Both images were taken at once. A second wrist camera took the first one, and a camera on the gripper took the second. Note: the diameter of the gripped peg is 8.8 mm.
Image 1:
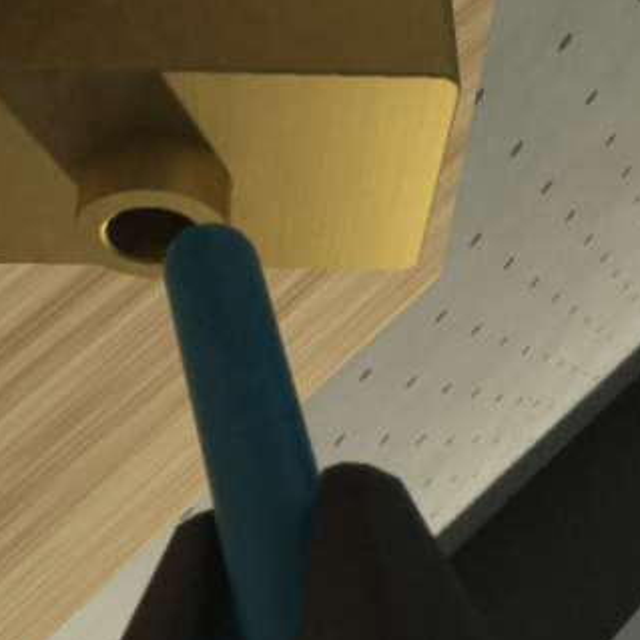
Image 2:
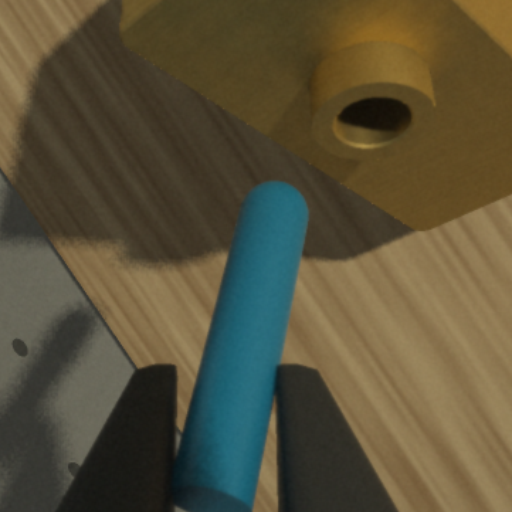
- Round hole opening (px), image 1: (152,237)
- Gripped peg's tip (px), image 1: (203,234)
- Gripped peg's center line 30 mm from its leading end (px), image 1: (277,532)
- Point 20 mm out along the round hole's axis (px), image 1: (141,412)
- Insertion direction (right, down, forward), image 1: [0.00, -0.86, 0.51]
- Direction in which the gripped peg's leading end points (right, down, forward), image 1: [-0.23, -0.80, 0.55]
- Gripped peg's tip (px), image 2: (279,190)
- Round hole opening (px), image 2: (373,123)
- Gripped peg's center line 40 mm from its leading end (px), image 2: (214,481)
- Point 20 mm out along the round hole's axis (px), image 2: (389,256)
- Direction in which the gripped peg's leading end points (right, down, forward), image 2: [0.21, -0.78, 0.59]
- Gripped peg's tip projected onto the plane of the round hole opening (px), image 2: (277,143)
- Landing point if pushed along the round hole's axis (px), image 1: (205,168)
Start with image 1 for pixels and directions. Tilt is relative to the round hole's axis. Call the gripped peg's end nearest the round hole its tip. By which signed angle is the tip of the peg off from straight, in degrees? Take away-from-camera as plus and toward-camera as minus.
+4.9°
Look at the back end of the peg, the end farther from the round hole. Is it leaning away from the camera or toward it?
Toward it
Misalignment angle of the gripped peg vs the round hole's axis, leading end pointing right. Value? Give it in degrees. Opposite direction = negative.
-12.7
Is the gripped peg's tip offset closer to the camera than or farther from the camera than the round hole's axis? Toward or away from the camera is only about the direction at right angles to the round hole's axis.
Closer
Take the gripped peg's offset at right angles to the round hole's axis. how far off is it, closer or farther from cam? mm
closer, 12.1 mm
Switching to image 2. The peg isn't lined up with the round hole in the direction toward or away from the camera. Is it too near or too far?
Too far
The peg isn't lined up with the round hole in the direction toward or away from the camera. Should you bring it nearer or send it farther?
Nearer
